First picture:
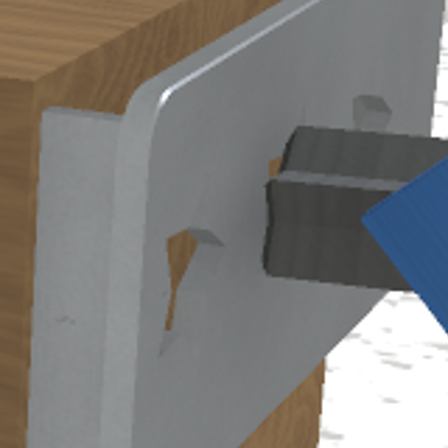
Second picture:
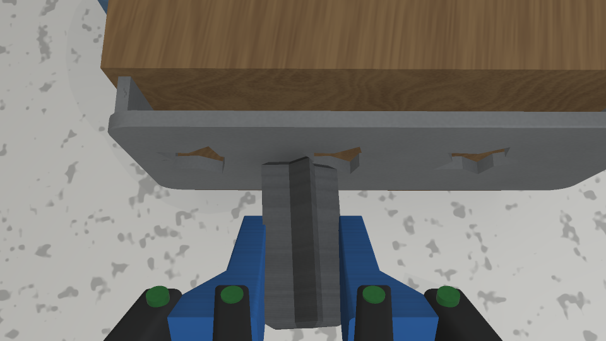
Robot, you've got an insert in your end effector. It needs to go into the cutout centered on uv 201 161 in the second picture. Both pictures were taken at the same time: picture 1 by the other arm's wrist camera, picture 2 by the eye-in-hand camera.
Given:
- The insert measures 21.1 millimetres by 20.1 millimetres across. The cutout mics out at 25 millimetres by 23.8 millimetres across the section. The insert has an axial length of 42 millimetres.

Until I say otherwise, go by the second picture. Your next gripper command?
Tilt the insert's back end 2° to the left, pivoting on its tip. Move the insert 25.9 mm to the left and 4.7 mm away from the viewer. Then push it straight in.
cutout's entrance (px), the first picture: [192, 275]
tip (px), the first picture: [277, 208]
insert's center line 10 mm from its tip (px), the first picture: [353, 216]
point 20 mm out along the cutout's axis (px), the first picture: [351, 301]
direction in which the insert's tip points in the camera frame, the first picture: [-0.88, -0.13, 0.46]
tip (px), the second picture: [295, 166]
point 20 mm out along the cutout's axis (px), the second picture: [197, 232]
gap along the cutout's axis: 2.3 mm
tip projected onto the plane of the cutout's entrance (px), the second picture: [296, 159]
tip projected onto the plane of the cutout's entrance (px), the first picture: [261, 205]
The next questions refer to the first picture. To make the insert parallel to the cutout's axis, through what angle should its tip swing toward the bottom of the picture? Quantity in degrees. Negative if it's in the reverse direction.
-2
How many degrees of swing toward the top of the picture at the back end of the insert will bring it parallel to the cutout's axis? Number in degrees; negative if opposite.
-2
